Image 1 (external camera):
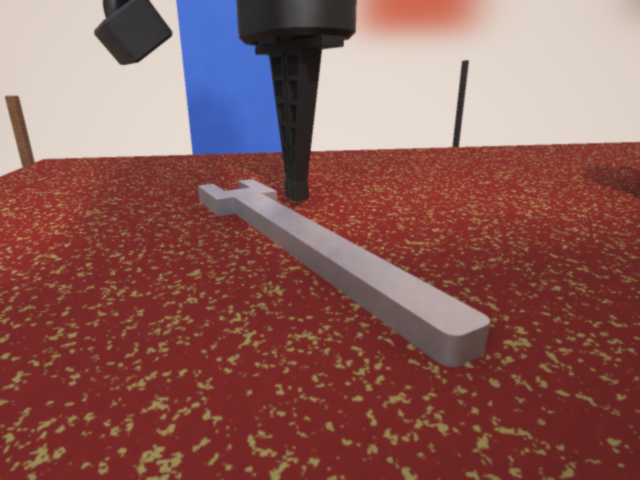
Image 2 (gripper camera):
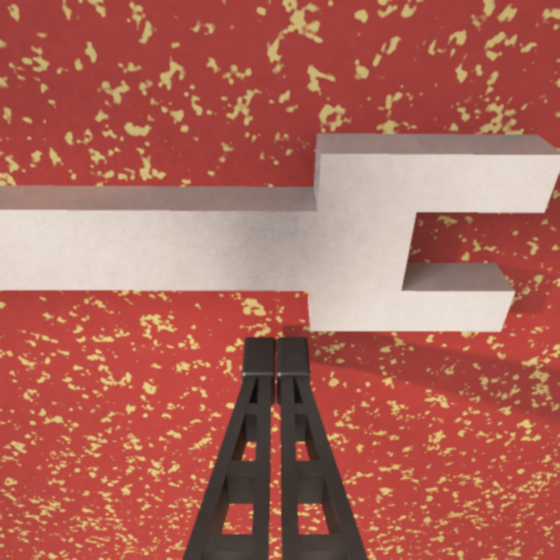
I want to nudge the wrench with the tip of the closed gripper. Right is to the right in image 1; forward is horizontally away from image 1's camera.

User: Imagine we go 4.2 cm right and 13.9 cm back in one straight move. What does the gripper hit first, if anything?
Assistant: The wrench
